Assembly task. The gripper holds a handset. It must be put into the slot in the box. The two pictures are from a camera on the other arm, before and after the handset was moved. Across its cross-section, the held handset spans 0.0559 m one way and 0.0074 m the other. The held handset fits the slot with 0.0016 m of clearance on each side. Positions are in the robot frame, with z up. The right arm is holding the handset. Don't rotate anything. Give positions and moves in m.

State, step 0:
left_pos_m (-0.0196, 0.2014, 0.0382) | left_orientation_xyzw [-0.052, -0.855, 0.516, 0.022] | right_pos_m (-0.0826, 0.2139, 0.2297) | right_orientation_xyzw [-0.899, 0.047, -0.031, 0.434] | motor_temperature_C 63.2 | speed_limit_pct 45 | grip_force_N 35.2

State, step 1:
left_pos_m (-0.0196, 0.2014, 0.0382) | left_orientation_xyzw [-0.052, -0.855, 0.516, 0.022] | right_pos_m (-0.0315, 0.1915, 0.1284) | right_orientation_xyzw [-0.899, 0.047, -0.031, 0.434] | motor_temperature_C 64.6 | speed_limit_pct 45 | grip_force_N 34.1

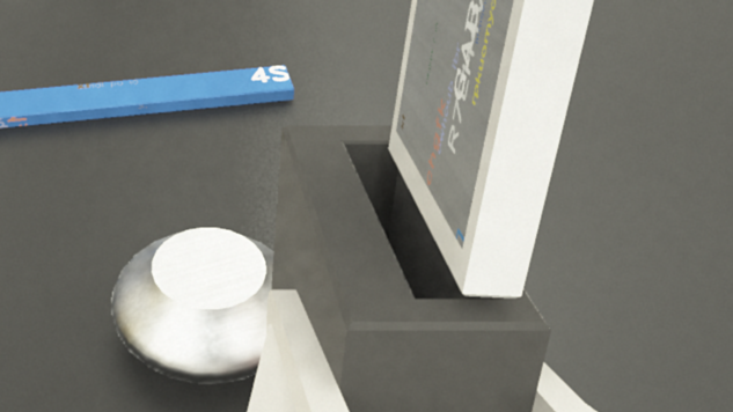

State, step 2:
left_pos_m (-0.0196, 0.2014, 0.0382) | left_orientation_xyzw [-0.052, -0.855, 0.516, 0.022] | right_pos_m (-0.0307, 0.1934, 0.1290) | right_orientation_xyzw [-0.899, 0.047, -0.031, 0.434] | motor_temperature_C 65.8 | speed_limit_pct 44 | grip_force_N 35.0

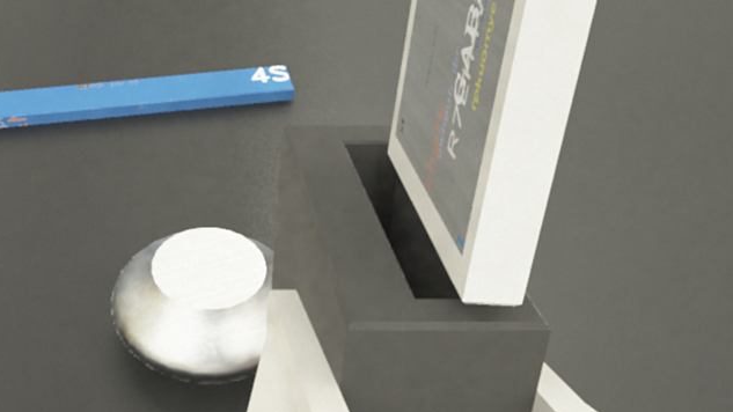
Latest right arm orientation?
[-0.899, 0.047, -0.031, 0.434]
